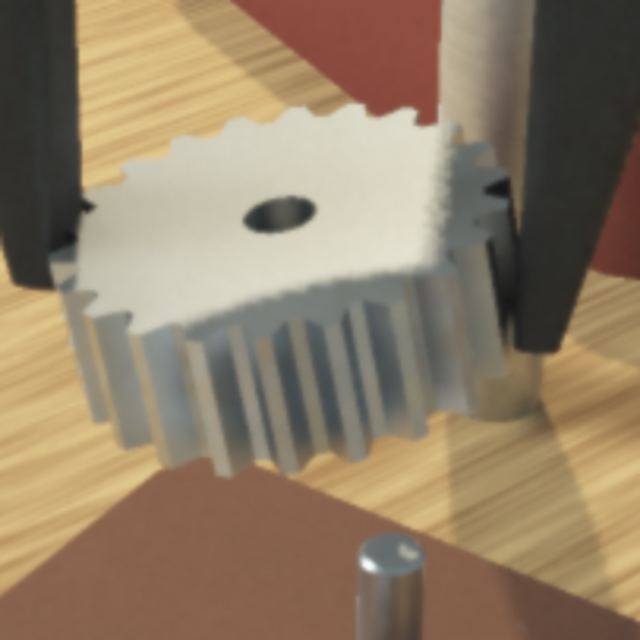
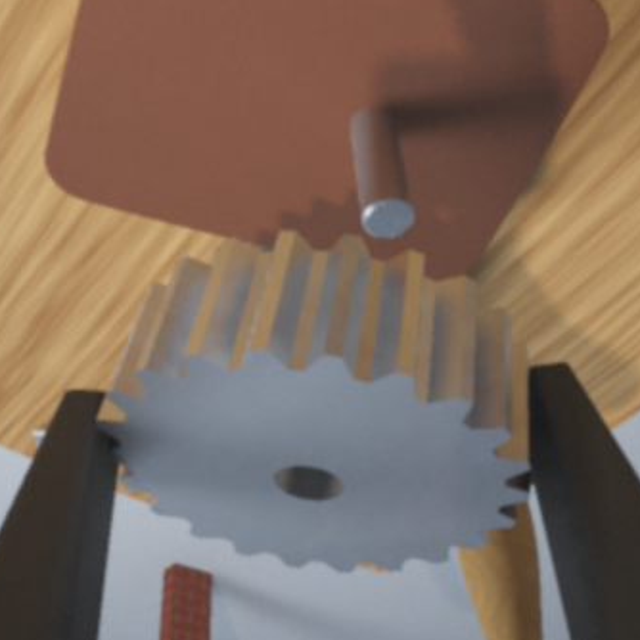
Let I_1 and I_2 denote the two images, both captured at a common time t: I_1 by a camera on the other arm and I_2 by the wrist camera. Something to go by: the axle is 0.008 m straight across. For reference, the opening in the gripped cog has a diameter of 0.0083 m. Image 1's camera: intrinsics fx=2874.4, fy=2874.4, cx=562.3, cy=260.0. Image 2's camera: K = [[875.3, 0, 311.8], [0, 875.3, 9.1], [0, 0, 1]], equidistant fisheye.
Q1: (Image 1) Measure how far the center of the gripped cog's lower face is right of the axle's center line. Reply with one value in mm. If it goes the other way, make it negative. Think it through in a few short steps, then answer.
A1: Leading end at (306, 345), axle at (392, 551)
Gap along the axis ≈ 28.0 mm
Pushed straight on, it lands at (303, 542)
Its miss has a component of 89.1 px left
Scale that way ≈ 8.49 px/mm
Offset = 89.1 / 8.49 = 10.5 mm
Final answer: -10.5
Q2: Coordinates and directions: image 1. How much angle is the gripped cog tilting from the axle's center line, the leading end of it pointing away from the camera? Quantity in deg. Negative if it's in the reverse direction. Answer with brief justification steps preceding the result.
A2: Leading end at (306, 345)
10 mm back along its center line: (291, 269)
If it were straight, that would be at (308, 270)
The difference has a component of 1.3 px away from the camera
At about 4.77 px/mm, that's 1.3 / 4.77 = 0.3 mm
Its rear end leans asin(0.3 / 10) = 2° that way, so its leading end points towards the camera
Final answer: -2
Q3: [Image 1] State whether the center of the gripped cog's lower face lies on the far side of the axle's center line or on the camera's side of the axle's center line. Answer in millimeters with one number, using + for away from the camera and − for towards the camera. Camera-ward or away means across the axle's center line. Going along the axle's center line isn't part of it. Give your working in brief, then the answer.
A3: Image 1: leading end at (306, 345), axle at (392, 551)
Image 2: leading end at (329, 372), axle at (388, 221)
Let g be the gap along the axis, d the offset away from image 1's camera, and s the offset to the right in image 1
s ≈ -10.5 mm
In image 1 it looks 22.8 mm out along the axis: 0.79 g + 0.61 d + 0.01 s = 22.8
In image 2 it looks 18.5 mm out along the axis: 0.68 g - 0.73 d - 0.04 s = 18.5
Solving: g = 28.0 mm, d = 1.3 mm
Final answer: 1.3
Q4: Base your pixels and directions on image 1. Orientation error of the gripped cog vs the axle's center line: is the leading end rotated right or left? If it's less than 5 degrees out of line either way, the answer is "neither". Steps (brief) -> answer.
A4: Leading end at (306, 345)
10 mm back along its center line: (291, 269)
If it were straight, that would be at (308, 270)
The difference has a component of 16.9 px left
At about 9.02 px/mm, that's 16.9 / 9.02 = 1.9 mm
Its rear end leans asin(1.9 / 10) = 11° that way, so its leading end points right
Final answer: Right
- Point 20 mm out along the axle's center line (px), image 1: (397, 411)
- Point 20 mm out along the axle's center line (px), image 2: (403, 318)
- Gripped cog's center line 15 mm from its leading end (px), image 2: (311, 469)
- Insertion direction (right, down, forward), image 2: [-0.04, -0.47, 0.88]
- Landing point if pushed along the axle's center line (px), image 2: (319, 228)
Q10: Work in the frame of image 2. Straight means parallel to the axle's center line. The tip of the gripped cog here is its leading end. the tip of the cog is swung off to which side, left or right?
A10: right
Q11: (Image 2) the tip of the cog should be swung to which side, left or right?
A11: left
